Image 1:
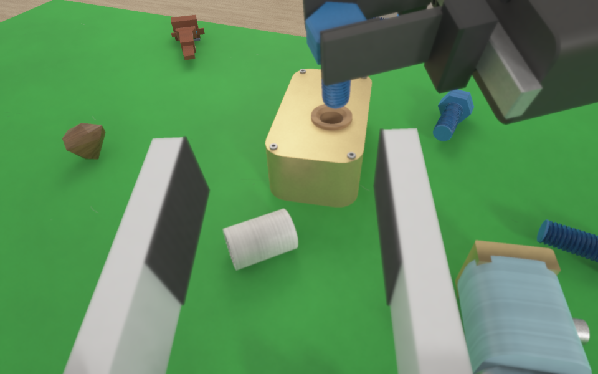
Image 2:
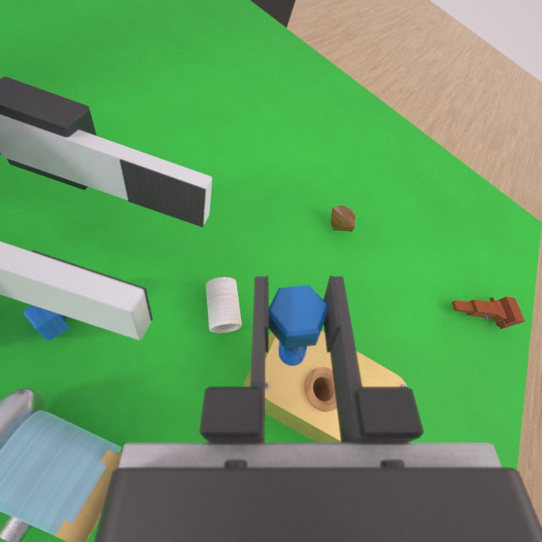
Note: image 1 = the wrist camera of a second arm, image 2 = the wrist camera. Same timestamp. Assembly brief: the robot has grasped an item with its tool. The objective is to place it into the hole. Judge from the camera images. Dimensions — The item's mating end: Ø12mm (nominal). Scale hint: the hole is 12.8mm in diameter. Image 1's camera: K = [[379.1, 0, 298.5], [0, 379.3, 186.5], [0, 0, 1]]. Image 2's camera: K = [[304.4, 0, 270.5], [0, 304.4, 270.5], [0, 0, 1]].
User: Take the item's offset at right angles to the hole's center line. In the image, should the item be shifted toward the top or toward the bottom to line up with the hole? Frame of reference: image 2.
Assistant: Toward the bottom
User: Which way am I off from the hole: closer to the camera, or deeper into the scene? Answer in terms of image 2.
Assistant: Closer to the camera.
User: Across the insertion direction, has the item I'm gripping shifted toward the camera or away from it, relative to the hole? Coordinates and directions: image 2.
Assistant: It has shifted toward the camera.
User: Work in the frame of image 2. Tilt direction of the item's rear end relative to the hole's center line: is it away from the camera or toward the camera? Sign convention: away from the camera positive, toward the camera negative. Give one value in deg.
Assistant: -14
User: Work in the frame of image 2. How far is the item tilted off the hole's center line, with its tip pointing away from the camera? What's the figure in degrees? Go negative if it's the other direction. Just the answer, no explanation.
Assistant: +14
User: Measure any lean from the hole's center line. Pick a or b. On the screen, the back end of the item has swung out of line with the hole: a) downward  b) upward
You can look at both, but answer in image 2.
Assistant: b
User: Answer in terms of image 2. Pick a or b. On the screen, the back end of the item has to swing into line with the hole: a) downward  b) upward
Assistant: a
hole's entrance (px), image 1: [331, 114]
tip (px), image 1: [335, 98]
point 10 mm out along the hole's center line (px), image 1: [332, 98]
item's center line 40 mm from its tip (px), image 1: [337, 21]
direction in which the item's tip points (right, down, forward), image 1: [0.08, 0.42, 0.90]
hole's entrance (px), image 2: [325, 388]
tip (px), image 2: [291, 353]
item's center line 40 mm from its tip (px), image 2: [298, 308]
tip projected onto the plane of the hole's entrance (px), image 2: [269, 367]
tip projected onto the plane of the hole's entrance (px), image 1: [332, 154]
